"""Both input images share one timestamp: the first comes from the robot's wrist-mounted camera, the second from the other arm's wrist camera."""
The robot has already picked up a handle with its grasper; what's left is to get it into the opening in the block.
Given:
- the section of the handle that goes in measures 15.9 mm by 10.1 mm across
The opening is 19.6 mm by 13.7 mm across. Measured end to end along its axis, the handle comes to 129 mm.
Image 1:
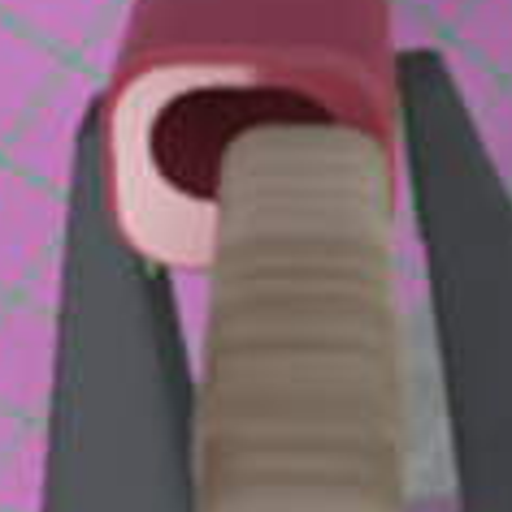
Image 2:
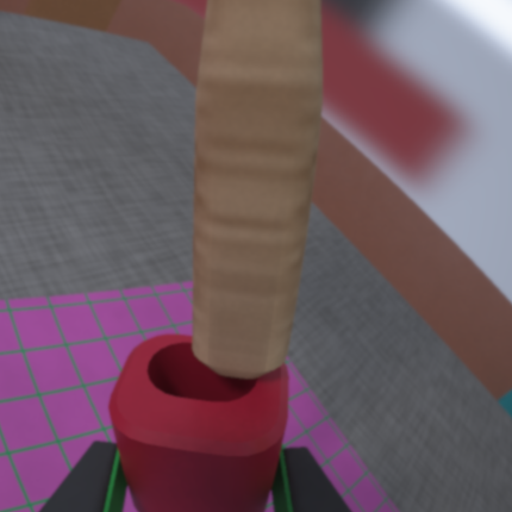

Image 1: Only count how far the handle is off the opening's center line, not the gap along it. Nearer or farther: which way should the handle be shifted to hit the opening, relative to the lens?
Farther
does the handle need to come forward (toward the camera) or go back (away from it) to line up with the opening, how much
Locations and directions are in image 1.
back, 0.9 mm
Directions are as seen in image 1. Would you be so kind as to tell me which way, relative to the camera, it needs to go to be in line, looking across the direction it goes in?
Away from the camera
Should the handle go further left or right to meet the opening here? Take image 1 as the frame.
left
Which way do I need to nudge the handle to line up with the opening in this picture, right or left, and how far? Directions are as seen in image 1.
Left, 6.1 mm
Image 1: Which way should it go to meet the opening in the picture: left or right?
Left
